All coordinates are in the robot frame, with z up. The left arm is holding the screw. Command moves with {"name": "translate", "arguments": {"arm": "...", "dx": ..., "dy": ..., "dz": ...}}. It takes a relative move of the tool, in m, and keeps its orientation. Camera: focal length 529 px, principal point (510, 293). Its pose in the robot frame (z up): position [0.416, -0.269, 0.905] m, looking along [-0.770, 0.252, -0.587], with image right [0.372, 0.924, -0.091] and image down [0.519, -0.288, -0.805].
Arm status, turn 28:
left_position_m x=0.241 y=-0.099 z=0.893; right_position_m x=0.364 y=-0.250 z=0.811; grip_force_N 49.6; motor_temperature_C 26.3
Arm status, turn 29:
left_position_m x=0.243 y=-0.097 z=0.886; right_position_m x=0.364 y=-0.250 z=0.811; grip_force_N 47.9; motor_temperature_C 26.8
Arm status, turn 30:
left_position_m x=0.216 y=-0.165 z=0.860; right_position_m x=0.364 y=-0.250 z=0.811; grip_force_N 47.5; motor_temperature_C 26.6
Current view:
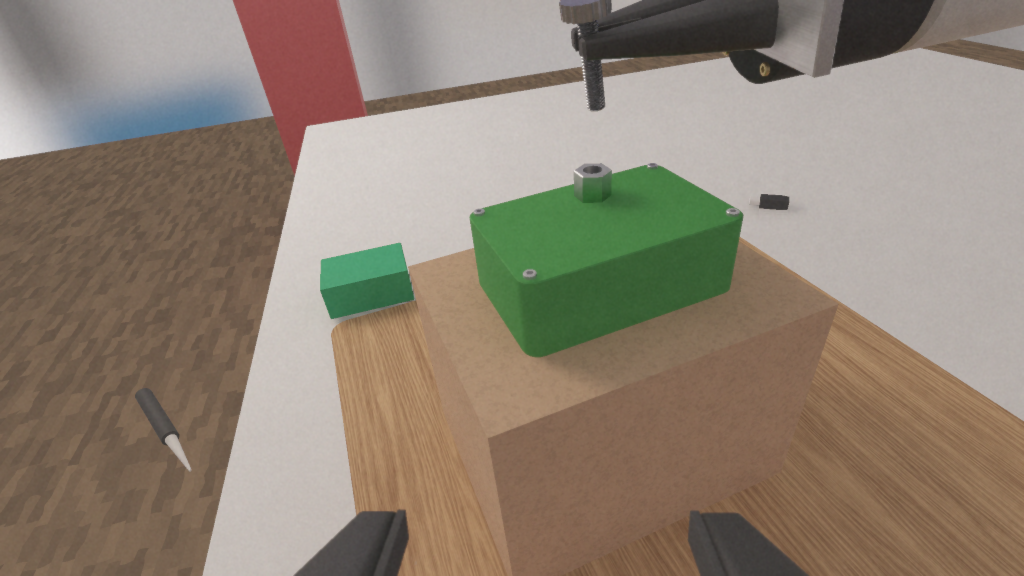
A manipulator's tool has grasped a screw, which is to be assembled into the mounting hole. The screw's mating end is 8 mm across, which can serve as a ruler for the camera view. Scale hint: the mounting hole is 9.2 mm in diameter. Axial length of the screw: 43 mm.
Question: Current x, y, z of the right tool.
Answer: x=0.364 y=-0.250 z=0.811

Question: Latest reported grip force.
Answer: 47.5 N

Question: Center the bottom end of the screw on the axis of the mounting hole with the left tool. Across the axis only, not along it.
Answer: {"name": "translate", "arguments": {"arm": "left", "dx": -0.007, "dy": 0.002, "dz": 0.000}}

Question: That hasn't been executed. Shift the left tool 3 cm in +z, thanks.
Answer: {"name": "translate", "arguments": {"arm": "left", "dx": 0.000, "dy": 0.000, "dz": 0.030}}
